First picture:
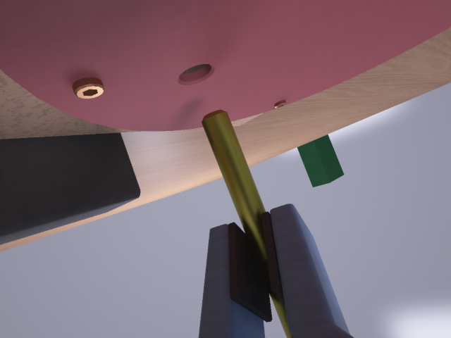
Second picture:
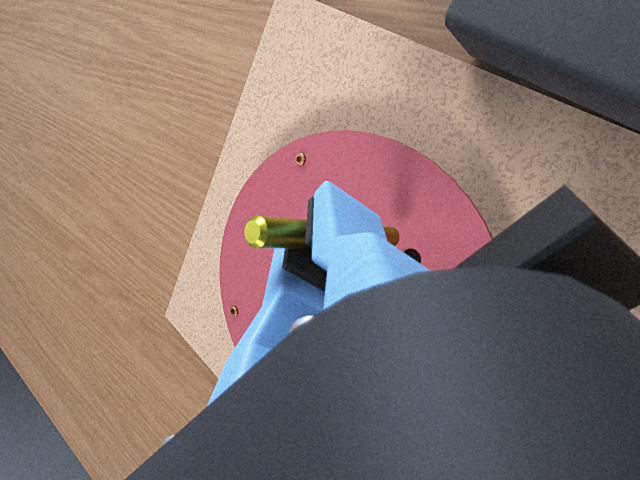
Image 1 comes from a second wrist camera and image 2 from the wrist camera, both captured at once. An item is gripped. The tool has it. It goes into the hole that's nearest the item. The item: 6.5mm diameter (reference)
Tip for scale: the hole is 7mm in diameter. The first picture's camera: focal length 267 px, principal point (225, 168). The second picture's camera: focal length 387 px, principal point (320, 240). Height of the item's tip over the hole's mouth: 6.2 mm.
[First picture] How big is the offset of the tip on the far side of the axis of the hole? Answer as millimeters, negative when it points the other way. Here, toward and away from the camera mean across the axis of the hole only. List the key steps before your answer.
The first picture: tip at (212, 113), hole at (196, 75)
The second picture: tip at (391, 237), hole at (410, 259)
Let g be the gap along the axis, d the offset away from the first picture's camera, and s the offset to the right in the first picture
s ≈ 0.4 mm
In the first picture it looks 9.1 mm out along the axis: 0.91 g + 0.41 d = 9.1
In the second picture it looks -8.5 mm across the axis (down is positive): -1.0 d - 0.01 s = -8.5
Solving: g = 6.2 mm, d = 8.5 mm
Answer: 8.5

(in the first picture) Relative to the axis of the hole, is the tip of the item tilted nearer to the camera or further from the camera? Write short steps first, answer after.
If it were straight, the item would be seen about 74° from end-on
It's seen about 81° from end-on
Its tail end leans 81 - 74 = 7° further from the camera, so its tip points nearer to the camera
Answer: nearer
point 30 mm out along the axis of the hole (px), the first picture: (248, 214)
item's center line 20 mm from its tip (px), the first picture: (243, 192)
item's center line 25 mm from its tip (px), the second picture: (347, 235)
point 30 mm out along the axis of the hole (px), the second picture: (367, 275)
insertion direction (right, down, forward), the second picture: [0.56, -0.10, 0.82]
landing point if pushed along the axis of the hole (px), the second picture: (399, 235)
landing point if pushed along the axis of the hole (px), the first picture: (203, 89)

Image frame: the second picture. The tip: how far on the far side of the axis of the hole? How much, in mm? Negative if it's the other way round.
1.0

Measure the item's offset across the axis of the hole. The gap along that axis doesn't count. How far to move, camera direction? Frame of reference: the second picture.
1.0 mm toward the camera.
